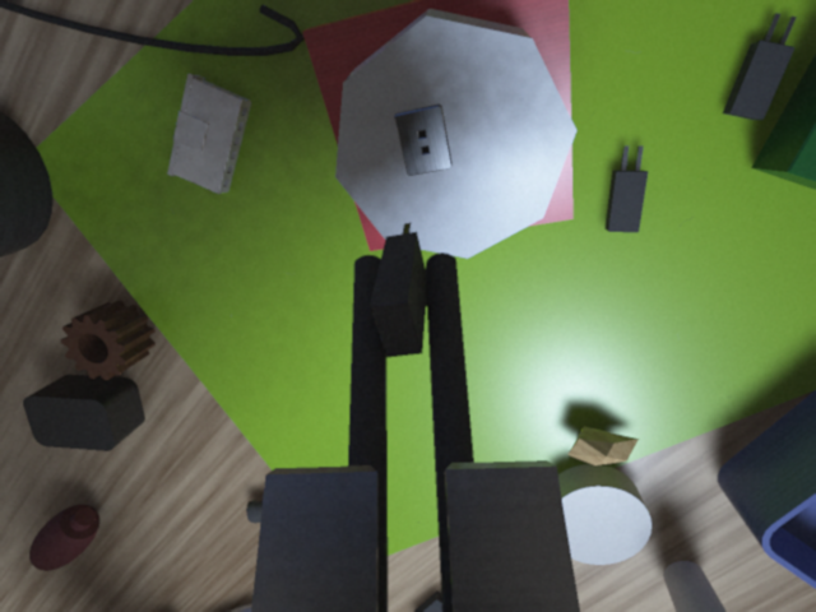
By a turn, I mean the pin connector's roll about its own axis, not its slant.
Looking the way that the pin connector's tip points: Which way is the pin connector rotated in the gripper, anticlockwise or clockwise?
anticlockwise

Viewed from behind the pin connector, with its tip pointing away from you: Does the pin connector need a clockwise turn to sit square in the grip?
yes

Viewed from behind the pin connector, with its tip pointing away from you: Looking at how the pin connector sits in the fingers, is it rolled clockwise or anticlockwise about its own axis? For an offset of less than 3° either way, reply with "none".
anticlockwise
